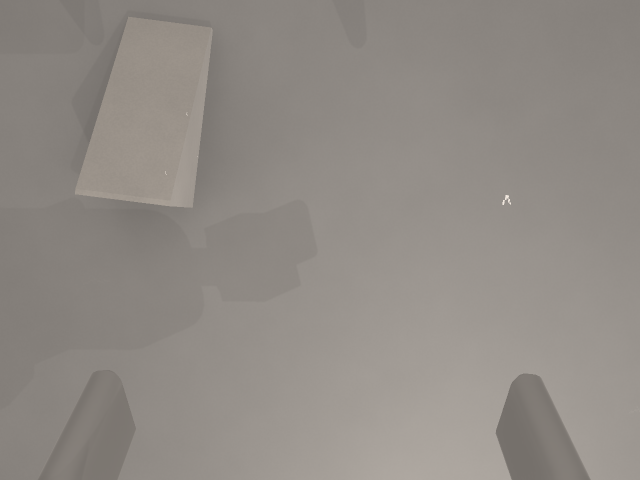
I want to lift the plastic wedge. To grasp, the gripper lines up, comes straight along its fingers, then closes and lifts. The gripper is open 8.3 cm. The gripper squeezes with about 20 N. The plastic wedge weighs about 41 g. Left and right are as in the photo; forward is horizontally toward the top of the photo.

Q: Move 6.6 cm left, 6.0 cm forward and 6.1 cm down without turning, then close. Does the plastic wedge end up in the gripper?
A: No

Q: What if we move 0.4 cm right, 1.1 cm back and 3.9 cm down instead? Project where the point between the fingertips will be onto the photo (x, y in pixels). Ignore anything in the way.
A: (329, 389)
